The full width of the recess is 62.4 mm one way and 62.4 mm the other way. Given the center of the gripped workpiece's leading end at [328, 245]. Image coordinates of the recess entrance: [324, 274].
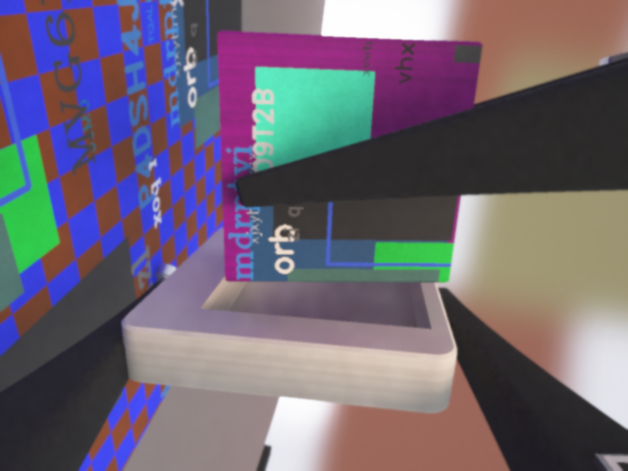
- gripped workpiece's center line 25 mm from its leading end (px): [331, 166]

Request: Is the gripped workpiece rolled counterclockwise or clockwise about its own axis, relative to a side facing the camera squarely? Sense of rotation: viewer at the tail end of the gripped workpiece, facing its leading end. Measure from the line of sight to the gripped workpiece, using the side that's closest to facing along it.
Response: counterclockwise

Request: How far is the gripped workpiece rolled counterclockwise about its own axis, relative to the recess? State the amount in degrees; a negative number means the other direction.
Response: 10.8

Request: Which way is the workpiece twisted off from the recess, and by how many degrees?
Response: Counterclockwise, 10.8°

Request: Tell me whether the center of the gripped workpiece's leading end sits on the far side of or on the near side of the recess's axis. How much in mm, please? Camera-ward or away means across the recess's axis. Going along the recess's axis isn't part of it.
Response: 2.6 mm to the near side
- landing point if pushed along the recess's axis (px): [326, 277]

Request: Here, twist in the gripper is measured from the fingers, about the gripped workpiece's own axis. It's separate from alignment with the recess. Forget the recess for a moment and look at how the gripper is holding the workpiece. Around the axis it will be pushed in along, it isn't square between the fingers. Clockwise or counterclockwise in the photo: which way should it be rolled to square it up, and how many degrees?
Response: clockwise, 25.6 degrees

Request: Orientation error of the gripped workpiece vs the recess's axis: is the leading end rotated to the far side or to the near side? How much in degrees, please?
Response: 0.0 degrees
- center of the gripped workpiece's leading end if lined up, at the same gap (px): [325, 242]
